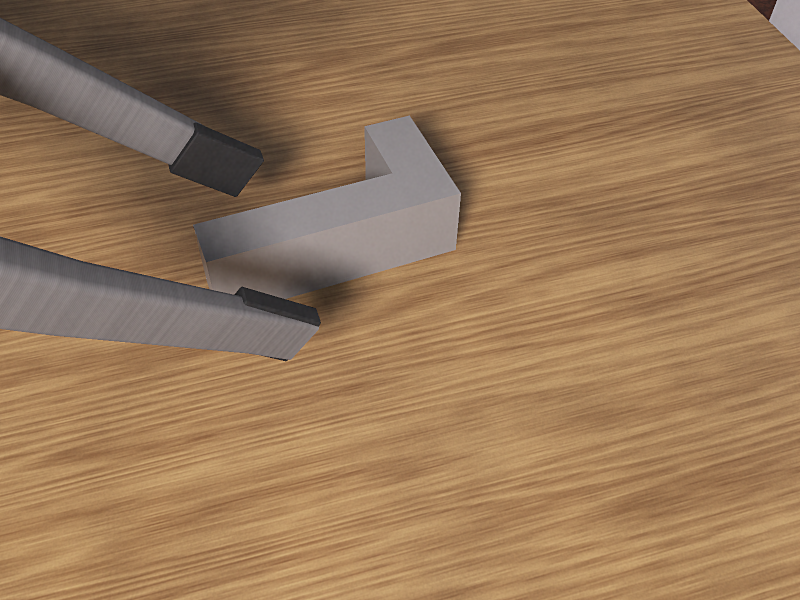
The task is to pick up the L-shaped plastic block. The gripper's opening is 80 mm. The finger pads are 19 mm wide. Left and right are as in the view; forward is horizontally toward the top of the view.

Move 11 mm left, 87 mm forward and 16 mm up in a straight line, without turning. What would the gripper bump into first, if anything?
Nothing
